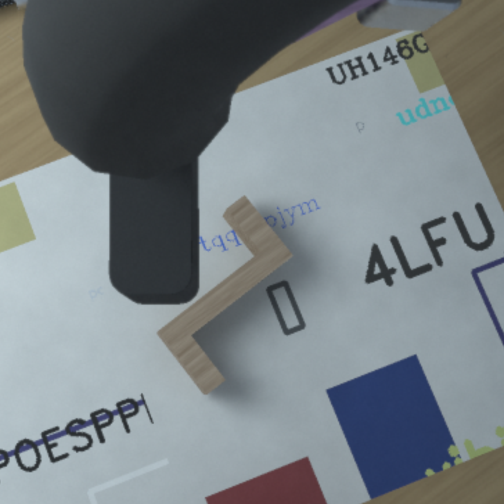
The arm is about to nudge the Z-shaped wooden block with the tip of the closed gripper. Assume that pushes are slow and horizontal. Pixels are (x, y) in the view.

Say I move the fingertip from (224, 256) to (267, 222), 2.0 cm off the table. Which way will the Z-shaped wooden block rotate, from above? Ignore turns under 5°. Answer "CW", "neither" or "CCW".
CW
